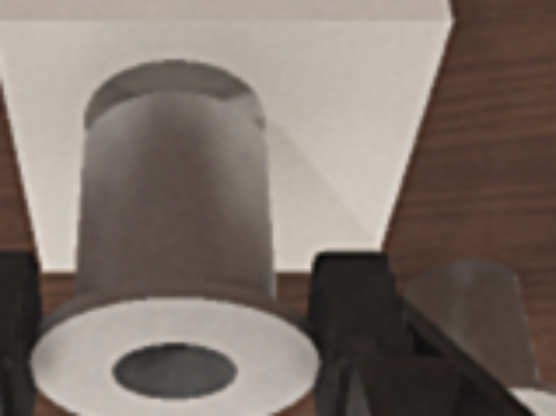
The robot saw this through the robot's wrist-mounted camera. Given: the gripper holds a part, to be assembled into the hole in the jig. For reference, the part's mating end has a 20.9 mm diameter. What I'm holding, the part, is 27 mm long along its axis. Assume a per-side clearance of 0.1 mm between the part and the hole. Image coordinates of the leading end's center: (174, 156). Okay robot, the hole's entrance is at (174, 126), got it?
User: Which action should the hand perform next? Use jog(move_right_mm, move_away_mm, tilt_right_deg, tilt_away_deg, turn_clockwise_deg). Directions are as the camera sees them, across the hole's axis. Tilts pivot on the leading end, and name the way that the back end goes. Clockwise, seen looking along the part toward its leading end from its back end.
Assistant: jog(0.0, 0.1, 0, 0, 0)
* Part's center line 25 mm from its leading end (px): (174, 351)
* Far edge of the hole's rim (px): (174, 182)
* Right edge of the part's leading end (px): (266, 156)
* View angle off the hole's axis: 48°
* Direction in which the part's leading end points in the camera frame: [0.00, -0.84, 0.54]
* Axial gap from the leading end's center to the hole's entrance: 5 mm
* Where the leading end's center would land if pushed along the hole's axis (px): (174, 125)
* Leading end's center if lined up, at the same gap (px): (174, 156)
